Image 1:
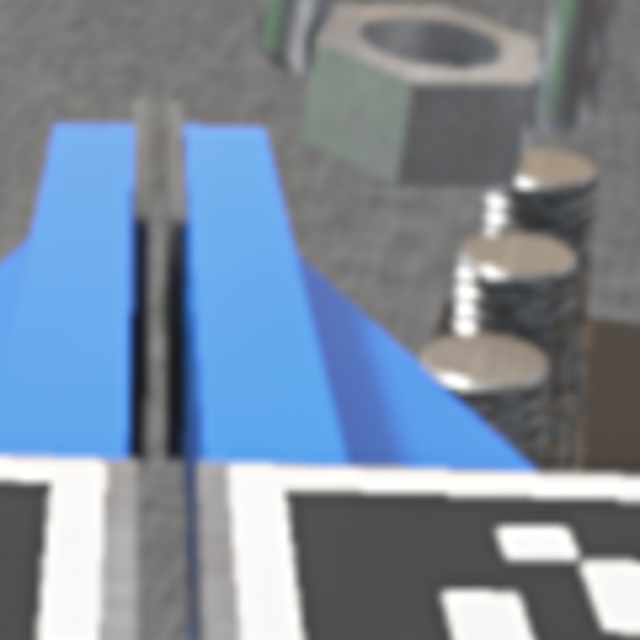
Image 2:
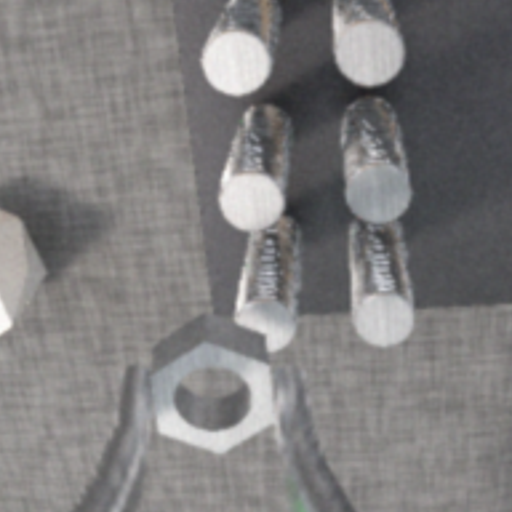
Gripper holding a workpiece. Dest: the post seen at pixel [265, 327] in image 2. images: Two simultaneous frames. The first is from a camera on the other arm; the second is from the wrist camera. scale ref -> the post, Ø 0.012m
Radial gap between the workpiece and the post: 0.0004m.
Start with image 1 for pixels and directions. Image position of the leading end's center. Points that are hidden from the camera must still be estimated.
(415, 146)
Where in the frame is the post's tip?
(485, 358)
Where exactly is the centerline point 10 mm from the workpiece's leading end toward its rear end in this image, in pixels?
(431, 44)
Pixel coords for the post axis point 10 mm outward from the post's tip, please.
(490, 256)
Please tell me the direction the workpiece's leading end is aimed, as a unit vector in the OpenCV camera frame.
[-0.08, 0.95, 0.31]
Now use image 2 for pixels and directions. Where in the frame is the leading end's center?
(213, 366)
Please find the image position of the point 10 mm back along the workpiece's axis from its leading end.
(213, 399)
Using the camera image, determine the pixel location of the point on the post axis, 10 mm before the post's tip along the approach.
(261, 355)
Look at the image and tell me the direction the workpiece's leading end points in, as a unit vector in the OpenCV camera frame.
[0.00, -0.43, 0.90]
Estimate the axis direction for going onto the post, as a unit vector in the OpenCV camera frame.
[0.11, -0.44, 0.89]
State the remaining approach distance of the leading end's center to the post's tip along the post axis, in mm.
19 mm
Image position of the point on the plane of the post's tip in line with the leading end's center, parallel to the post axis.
(224, 314)
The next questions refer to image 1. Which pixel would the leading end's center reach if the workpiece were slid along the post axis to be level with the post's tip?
(408, 333)
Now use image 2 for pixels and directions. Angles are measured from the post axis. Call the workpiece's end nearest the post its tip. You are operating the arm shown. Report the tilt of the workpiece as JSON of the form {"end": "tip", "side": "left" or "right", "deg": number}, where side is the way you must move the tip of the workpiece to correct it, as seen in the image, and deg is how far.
{"end": "tip", "side": "right", "deg": 6}
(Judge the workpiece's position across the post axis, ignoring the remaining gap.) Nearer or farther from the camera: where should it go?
farther
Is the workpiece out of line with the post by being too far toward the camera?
Yes
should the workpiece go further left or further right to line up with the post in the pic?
further right
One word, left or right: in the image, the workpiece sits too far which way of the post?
left
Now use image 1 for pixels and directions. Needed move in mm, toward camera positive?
4 mm
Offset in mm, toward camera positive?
-4 mm
